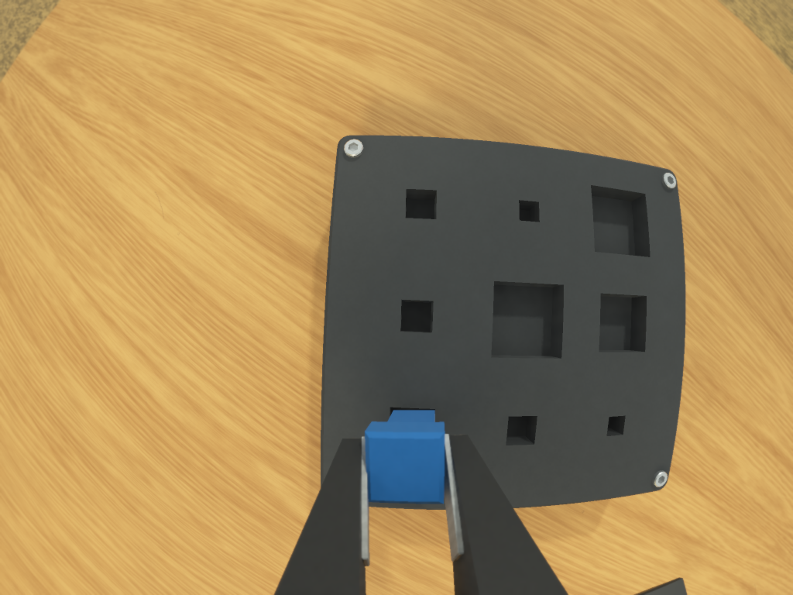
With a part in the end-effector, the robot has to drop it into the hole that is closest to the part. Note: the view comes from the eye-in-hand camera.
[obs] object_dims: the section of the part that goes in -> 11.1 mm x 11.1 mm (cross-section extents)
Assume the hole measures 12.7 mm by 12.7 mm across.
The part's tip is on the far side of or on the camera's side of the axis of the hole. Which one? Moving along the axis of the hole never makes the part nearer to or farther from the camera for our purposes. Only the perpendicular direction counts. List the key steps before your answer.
Leading end at (414, 429), hole at (411, 429)
Gap along the axis ≈ 4.0 mm
Pushed straight in, it lands at (414, 425)
Its miss has a component of 3.9 px towards the camera
Scale that way ≈ 3.35 px/mm
Offset = 3.9 / 3.35 = 1.2 mm
So: Camera's side
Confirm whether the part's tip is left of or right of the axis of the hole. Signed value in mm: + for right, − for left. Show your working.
Leading end at (414, 429), hole at (411, 429)
Gap along the axis ≈ 4.0 mm
Pushed straight in, it lands at (414, 425)
Its miss has a component of 2.9 px right
Scale that way ≈ 3.55 px/mm
Offset = 2.9 / 3.55 = 0.8 mm
So: 0.8
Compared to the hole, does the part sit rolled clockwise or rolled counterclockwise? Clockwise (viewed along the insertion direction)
Counterclockwise
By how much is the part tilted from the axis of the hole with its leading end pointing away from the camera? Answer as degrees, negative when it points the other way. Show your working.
If it were straight, the part would be seen about 16° from end-on
It's seen about 16° from end-on
Its back end leans 16 - 16 = 0°
So: 0
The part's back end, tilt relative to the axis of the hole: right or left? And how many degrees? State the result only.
Left, 4 degrees
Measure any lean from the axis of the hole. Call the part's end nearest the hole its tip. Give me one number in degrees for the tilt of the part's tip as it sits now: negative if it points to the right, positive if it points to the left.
-4°
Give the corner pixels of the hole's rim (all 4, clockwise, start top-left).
(389, 407), (435, 409), (432, 451), (388, 449)
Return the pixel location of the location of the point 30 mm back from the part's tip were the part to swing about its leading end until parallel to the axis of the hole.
(416, 469)
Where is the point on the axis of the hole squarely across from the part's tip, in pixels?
(411, 433)
